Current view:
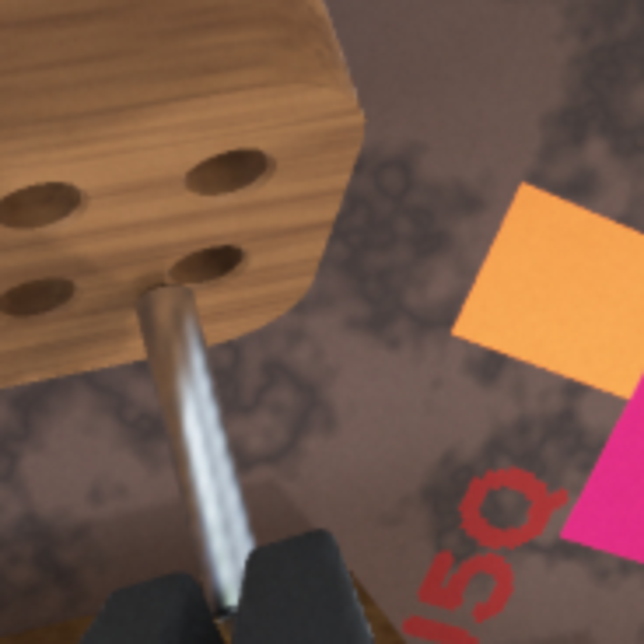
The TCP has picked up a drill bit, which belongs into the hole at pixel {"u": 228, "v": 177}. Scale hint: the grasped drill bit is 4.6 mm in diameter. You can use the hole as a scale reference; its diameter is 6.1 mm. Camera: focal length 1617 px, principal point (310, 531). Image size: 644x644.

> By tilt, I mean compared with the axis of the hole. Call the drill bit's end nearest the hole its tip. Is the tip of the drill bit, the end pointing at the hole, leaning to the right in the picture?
Yes

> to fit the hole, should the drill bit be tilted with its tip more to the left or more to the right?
left

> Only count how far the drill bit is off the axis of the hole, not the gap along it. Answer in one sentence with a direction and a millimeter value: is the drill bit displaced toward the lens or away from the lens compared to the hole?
It is displaced 13 mm away from the lens.

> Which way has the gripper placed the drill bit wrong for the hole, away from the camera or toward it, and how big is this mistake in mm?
Away from the camera, 13 mm.

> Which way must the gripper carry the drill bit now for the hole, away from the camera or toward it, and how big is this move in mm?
Toward the camera, 13 mm.

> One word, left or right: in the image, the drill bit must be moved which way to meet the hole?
right

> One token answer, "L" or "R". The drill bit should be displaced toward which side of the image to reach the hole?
R

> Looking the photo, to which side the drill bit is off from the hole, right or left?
Left
